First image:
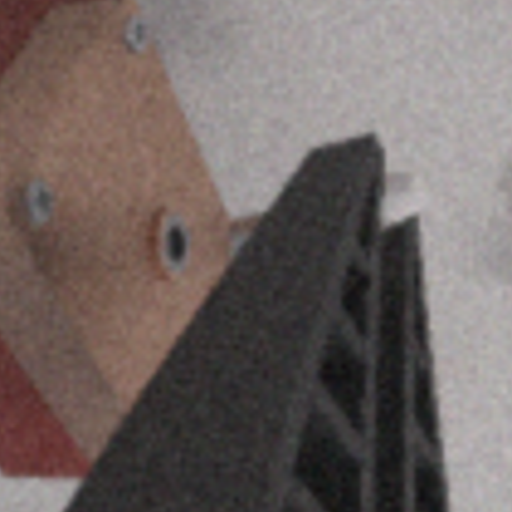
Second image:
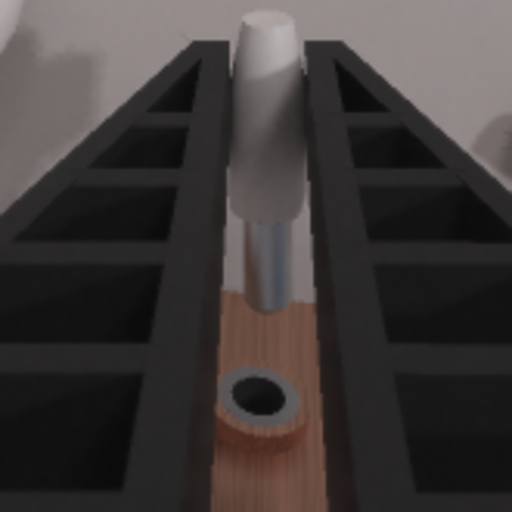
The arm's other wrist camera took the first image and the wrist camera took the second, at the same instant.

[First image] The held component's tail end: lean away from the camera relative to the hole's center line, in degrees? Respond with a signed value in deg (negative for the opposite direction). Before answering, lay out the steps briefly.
If it were straight, the held component would be seen about 64° from end-on
It's seen about 62° from end-on
Its tail end leans 64 - 62 = 2° nearer to the camera, so its tip points further from the camera
Answer: -2

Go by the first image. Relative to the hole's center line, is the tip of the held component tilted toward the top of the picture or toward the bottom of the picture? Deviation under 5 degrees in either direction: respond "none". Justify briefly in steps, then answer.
Tip at (234, 236)
30 mm back along its center line: (409, 192)
If it were straight, that would be at (416, 224)
The difference has a component of 32.8 px toward the top of the picture
At about 6.88 px/mm, that's 32.8 / 6.88 = 4.8 mm
Its tail end leans asin(4.8 / 30) = 9° that way, so its tip points toward the bottom of the picture
Answer: Down

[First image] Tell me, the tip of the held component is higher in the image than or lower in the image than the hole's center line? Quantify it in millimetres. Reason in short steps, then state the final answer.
Tip at (234, 236), hole at (176, 243)
Gap along the axis ≈ 10.4 mm
Pushed straight in, it lands at (176, 240)
Its miss has a component of 3.9 px toward the top of the picture
Scale that way ≈ 6.4 px/mm
Offset = 3.9 / 6.4 = 0.6 mm
Answer: 0.6 mm higher
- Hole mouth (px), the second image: (258, 396)
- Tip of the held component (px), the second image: (268, 304)
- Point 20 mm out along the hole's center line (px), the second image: (284, 224)
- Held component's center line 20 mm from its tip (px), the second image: (267, 123)
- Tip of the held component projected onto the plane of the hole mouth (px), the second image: (255, 392)

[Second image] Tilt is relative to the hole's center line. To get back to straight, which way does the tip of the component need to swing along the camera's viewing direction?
Away from the camera

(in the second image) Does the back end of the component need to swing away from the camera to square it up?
No
